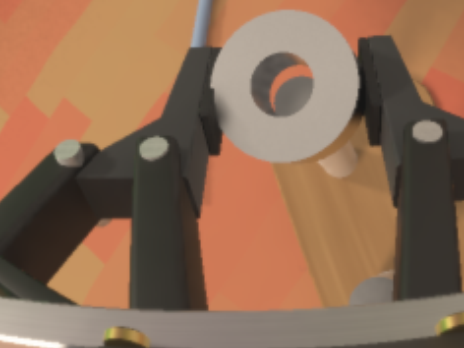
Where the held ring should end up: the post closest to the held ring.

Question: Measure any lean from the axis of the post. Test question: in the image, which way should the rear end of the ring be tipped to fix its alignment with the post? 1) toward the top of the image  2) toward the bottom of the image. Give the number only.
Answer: 1
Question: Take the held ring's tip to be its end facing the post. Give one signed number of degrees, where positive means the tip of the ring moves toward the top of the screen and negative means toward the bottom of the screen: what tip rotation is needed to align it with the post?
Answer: -9
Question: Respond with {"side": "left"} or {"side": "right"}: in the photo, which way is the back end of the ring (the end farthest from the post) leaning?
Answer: {"side": "left"}
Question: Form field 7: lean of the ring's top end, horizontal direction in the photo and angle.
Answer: Left, 3°
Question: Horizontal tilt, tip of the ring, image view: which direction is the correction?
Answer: Left
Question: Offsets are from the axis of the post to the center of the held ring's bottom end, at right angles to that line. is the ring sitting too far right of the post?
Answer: yes
